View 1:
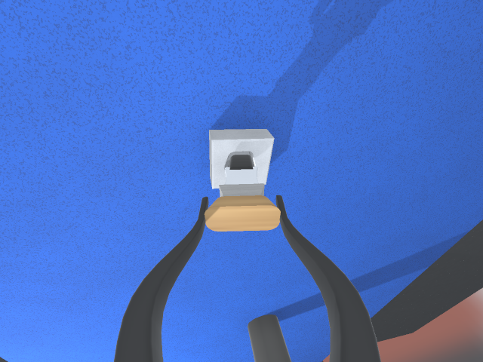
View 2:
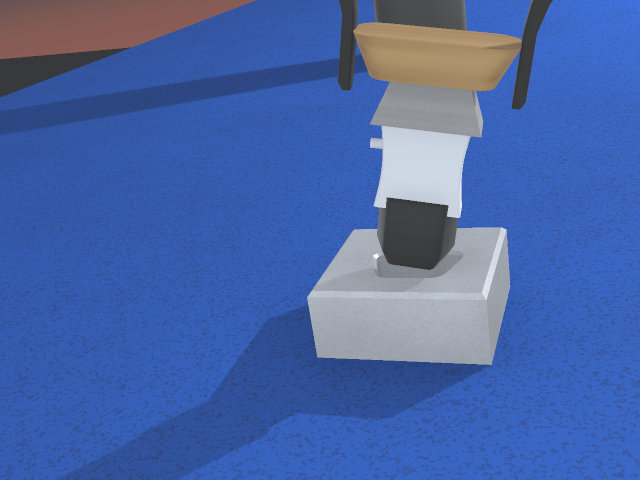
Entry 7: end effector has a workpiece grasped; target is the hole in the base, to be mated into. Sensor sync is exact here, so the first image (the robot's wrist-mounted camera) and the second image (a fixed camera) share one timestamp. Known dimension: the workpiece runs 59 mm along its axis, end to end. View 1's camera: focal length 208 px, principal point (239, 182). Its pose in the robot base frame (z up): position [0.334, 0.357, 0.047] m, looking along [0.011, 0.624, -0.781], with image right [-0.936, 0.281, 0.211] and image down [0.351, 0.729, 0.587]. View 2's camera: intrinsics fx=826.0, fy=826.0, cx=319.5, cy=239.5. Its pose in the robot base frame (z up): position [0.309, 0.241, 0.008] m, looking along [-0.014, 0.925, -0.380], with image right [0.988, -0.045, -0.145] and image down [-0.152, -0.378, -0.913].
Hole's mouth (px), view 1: (240, 161)
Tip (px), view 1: (241, 160)
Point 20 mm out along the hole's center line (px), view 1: (246, 175)
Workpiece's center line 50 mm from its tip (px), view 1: (242, 206)
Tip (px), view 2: (412, 258)
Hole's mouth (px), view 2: (413, 263)
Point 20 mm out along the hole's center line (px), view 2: (406, 194)
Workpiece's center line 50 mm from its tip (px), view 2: (433, 74)
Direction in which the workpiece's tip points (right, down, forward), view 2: [-0.05, 0.90, 0.43]
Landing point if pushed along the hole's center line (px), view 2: (412, 267)
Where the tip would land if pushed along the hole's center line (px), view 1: (240, 159)

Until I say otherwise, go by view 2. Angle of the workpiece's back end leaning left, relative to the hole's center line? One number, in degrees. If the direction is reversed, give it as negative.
-12

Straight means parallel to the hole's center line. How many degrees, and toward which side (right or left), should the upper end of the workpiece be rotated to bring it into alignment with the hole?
12° to the left

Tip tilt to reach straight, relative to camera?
2° toward the camera.

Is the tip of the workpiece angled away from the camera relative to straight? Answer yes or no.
yes

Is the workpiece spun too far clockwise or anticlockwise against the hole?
anticlockwise

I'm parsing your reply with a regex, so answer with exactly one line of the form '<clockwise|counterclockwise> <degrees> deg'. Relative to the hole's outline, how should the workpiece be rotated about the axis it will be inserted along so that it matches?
clockwise 6 deg

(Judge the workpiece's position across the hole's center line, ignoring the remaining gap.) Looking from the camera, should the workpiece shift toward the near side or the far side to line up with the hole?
Far side

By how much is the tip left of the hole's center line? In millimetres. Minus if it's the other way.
0.3
